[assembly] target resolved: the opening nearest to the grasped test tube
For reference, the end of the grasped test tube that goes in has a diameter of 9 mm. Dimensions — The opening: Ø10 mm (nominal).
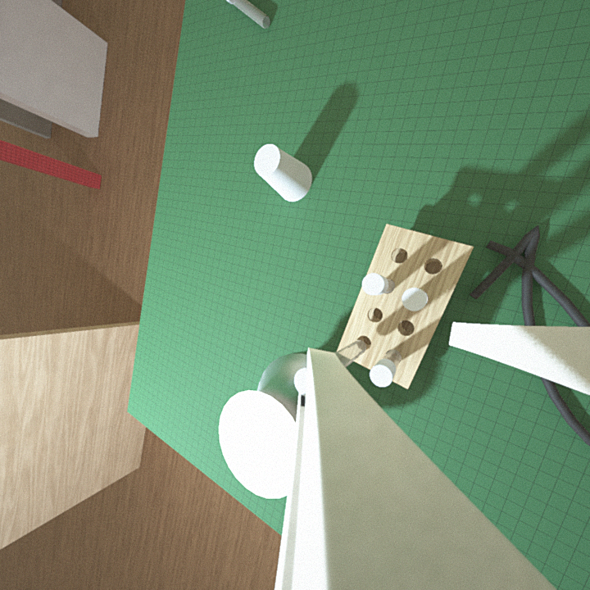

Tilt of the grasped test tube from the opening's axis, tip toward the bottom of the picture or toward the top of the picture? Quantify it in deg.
0°
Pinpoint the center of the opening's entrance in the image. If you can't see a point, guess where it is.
(363, 342)
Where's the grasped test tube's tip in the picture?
(359, 346)
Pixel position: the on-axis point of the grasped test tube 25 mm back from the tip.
(347, 354)
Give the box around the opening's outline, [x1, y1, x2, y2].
[356, 335, 371, 350]
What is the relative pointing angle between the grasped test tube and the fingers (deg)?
28
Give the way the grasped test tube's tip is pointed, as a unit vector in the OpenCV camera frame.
[0.46, -0.01, 0.89]
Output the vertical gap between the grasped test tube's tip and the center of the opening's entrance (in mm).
10.3
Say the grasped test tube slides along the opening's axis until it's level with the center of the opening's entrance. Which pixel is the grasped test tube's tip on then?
(363, 343)
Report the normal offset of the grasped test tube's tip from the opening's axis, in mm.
0.7
